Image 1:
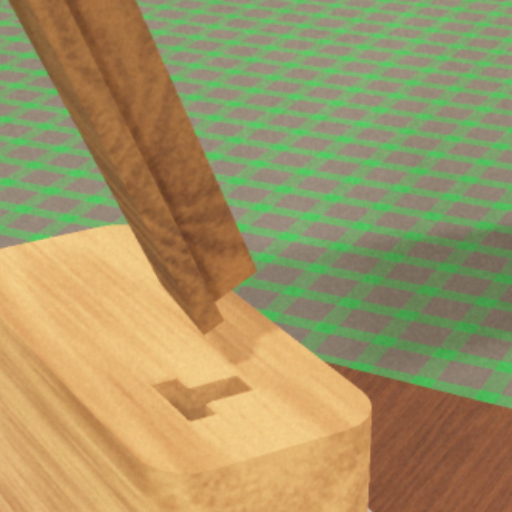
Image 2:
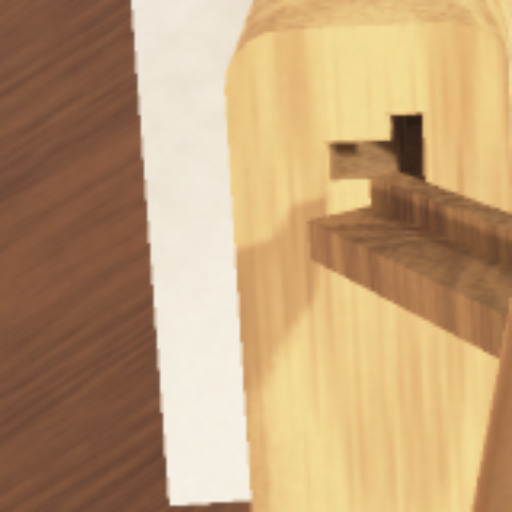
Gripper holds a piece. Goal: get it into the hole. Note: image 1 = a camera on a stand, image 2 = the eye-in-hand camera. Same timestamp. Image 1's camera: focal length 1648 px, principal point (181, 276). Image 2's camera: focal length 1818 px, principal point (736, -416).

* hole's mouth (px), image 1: (208, 389)
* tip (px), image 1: (216, 288)
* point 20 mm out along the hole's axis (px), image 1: (207, 238)
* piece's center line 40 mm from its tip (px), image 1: (108, 66)
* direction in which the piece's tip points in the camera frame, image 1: [0.29, 0.55, 0.78]
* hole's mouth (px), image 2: (376, 161)
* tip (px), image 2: (352, 227)
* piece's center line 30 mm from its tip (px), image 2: (475, 284)
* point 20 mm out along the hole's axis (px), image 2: (358, 263)
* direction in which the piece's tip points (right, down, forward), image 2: [-0.54, 0.12, 0.83]
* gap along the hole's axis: 13.3 mm
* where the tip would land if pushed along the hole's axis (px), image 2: (365, 162)
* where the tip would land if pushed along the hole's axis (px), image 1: (217, 387)
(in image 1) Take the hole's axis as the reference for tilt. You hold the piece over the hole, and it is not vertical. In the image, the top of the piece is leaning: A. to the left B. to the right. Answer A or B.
A
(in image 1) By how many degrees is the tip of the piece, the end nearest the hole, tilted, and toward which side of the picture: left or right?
16° to the right
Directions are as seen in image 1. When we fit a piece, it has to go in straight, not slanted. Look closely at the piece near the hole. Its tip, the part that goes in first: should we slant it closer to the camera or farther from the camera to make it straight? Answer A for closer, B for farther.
A
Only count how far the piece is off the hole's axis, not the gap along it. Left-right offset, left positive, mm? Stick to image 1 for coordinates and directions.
-1.1 mm
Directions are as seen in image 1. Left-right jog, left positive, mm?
1.1 mm
